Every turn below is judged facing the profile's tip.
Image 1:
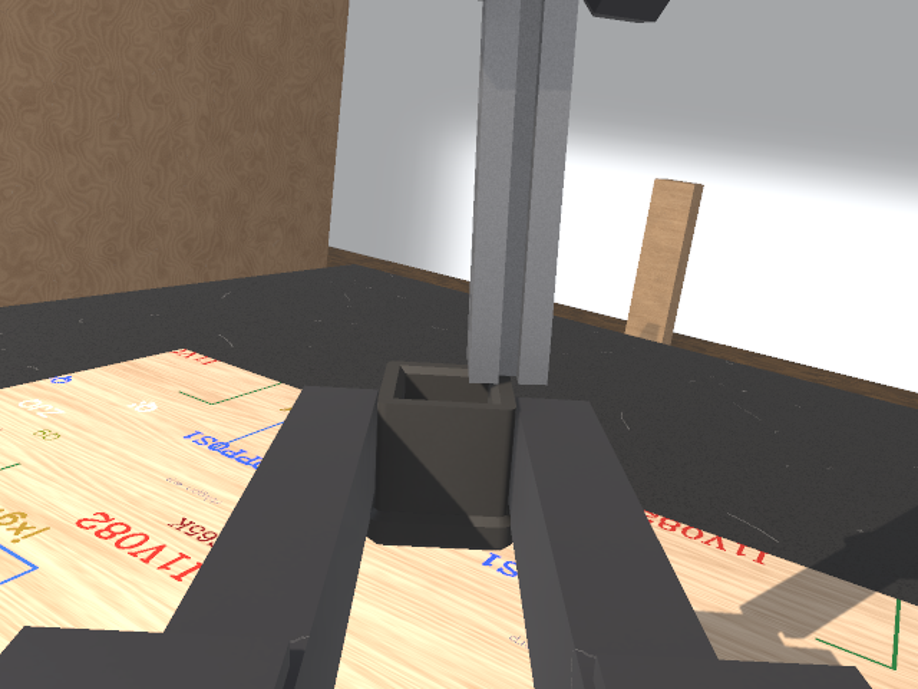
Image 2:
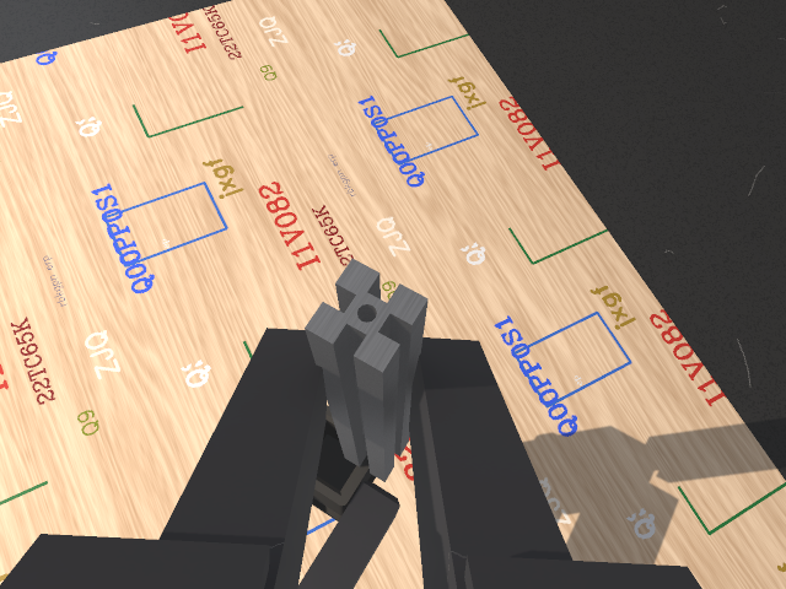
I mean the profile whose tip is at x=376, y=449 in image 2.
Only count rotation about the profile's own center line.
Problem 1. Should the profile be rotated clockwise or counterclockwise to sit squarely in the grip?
Clockwise
